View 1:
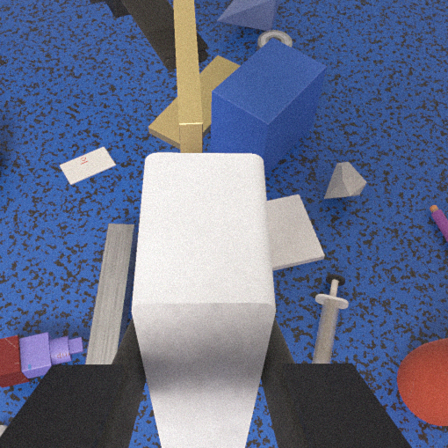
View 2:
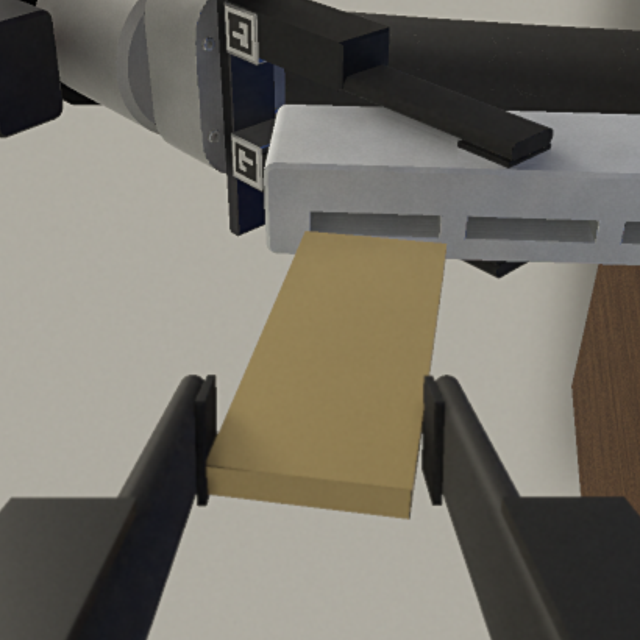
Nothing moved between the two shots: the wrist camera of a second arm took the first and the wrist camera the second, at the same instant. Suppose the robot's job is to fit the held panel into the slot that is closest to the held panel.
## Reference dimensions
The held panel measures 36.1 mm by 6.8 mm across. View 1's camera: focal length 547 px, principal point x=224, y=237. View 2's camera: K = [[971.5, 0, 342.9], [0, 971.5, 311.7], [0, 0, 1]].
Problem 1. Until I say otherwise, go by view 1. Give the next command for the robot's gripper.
Tilt the held panel's tail end 3.5° right and 6.8° farther from the camera, pivoting on its tip. Shift the held panel 7 mm right. Then push it straight in.
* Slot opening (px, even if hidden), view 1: x=215, y=227
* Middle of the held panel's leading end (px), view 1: x=191, y=162
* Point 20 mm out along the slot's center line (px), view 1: x=215, y=175
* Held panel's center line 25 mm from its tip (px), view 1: x=188, y=101
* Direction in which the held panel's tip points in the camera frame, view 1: [0.08, 0.87, -0.48]
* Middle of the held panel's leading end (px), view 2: x=375, y=248
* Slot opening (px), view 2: x=375, y=225
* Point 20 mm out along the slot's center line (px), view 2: x=374, y=262
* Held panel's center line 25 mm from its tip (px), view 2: x=361, y=297
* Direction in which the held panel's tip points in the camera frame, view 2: [0.15, -0.51, 0.85]
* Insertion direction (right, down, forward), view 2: [0.04, -0.57, 0.82]
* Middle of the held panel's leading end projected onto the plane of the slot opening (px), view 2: x=375, y=202
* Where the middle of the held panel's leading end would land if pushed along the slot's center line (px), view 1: x=190, y=227

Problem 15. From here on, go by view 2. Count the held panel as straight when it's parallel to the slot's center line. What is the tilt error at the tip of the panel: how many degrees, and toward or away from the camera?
3.7° away from the camera
